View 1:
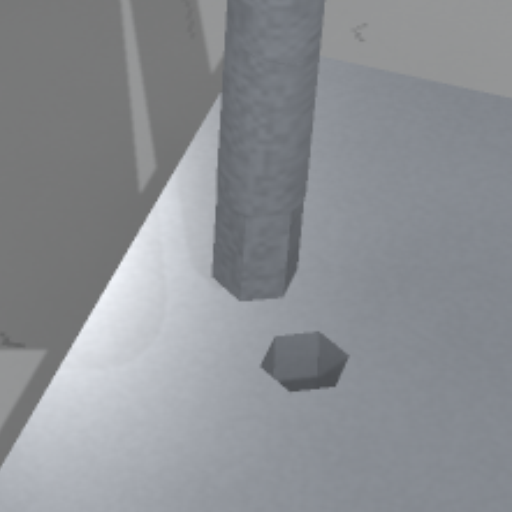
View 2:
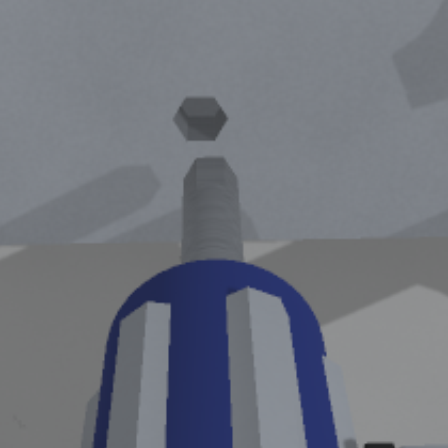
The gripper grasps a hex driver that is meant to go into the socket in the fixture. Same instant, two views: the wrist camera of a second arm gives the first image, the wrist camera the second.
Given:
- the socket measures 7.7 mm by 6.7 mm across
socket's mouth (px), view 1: (304, 361)
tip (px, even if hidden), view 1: (254, 276)
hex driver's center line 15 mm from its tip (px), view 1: (265, 138)
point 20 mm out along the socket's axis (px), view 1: (312, 181)
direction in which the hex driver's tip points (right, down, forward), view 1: [-0.02, 0.72, 0.69]
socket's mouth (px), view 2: (200, 119)
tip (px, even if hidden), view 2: (210, 177)
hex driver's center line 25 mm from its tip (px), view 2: (212, 268)
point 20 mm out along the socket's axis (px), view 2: (198, 185)
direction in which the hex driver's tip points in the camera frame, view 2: [-0.01, -0.30, 0.95]
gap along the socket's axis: 9.6 mm
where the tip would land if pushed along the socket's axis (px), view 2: (210, 146)
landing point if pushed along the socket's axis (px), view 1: (252, 359)
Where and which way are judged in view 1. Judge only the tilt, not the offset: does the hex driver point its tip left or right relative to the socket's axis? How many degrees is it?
2 degrees left
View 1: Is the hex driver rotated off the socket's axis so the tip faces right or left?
left
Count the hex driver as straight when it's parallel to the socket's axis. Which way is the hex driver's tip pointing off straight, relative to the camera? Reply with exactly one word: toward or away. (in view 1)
away
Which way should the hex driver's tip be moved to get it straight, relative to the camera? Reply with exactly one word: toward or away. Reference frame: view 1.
toward
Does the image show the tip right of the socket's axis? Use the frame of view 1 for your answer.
no
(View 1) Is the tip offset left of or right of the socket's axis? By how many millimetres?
4.4 mm left
